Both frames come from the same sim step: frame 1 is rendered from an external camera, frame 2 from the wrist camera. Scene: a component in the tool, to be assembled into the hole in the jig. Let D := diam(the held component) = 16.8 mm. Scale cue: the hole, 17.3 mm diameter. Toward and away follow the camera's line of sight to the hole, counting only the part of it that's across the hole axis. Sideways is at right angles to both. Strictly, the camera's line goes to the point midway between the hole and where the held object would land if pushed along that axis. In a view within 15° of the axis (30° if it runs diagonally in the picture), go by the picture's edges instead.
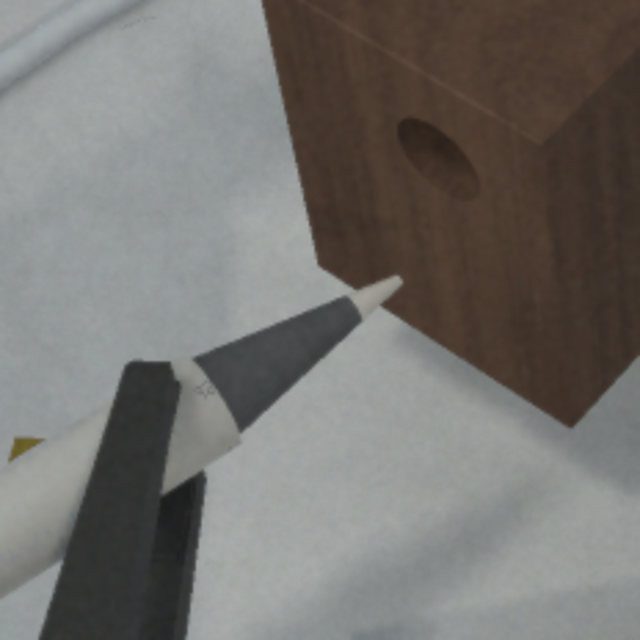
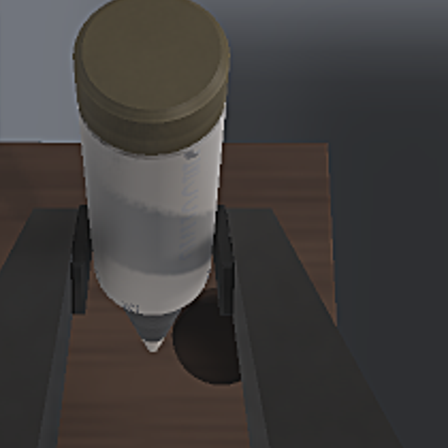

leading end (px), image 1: (399, 279)
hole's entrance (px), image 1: (438, 159)
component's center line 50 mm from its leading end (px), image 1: (134, 448)
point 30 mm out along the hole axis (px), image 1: (313, 283)
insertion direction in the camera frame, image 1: [0.62, -0.65, 0.44]
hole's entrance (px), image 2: (220, 335)
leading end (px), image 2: (152, 347)
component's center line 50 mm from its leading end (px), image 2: (152, 216)
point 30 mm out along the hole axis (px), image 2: (231, 315)
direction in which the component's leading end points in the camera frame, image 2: [0.03, 0.54, 0.84]
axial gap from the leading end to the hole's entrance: 15.6 mm
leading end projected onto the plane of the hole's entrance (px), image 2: (152, 355)
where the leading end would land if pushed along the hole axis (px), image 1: (462, 216)
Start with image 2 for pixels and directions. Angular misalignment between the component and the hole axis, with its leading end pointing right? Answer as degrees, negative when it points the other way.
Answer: 0
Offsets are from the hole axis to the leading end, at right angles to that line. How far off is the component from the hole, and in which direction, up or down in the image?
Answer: 3.4 mm down
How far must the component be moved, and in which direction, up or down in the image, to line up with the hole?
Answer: 3.4 mm up
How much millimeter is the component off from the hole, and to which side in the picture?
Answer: 12.3 mm to the left
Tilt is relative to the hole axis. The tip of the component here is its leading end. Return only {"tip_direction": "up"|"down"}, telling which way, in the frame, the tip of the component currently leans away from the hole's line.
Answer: {"tip_direction": "down"}
